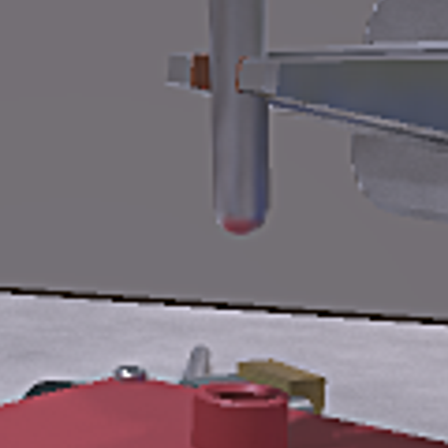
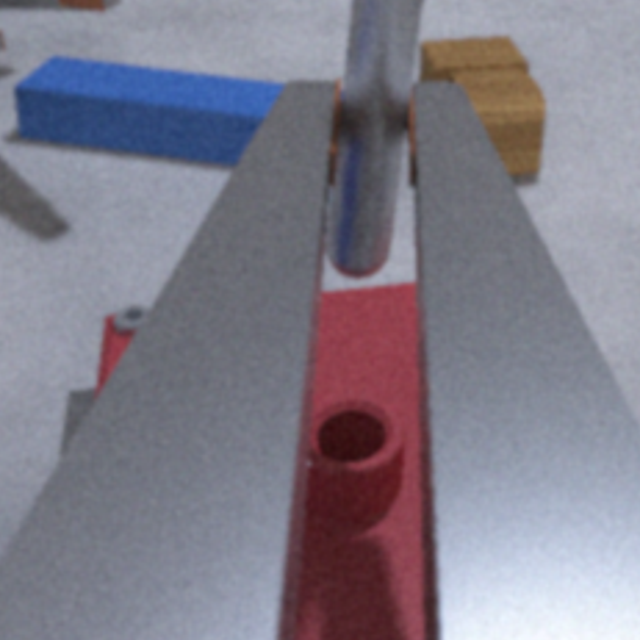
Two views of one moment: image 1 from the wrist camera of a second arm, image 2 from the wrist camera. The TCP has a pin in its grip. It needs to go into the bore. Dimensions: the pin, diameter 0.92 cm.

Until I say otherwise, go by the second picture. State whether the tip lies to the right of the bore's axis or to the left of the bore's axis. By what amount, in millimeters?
0.0 mm

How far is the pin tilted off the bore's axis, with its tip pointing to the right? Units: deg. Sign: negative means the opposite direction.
-5

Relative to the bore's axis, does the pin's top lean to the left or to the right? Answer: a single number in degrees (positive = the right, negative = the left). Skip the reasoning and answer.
5

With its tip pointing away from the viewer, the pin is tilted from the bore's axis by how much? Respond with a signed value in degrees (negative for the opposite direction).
-2

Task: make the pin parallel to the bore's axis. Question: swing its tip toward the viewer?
No

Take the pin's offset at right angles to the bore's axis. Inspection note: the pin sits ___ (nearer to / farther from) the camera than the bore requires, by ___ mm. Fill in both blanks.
Farther from, 2.4 mm
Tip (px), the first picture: [242, 234]
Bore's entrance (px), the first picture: [241, 392]
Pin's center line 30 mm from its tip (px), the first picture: [238, 42]
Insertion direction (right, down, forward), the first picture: [-0.04, 0.96, 0.29]
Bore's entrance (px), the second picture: [351, 430]
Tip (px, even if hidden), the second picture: [355, 272]
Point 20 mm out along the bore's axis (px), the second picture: [353, 321]
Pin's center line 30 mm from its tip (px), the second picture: [378, 81]
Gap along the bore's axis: 26.6 mm
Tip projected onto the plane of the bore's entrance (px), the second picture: [352, 418]
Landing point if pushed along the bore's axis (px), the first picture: [232, 394]

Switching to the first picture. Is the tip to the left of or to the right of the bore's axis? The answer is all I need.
Left
